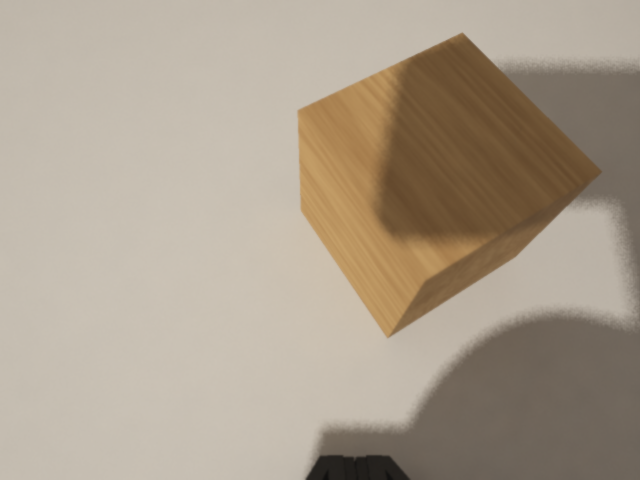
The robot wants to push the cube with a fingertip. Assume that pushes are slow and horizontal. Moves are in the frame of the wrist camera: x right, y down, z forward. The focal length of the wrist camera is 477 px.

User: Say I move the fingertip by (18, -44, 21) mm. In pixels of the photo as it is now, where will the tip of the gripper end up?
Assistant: (416, 259)

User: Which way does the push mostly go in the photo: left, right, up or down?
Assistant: up

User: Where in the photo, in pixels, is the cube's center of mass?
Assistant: (422, 194)

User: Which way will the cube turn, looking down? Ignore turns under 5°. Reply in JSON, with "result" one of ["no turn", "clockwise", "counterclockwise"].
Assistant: {"result": "counterclockwise"}
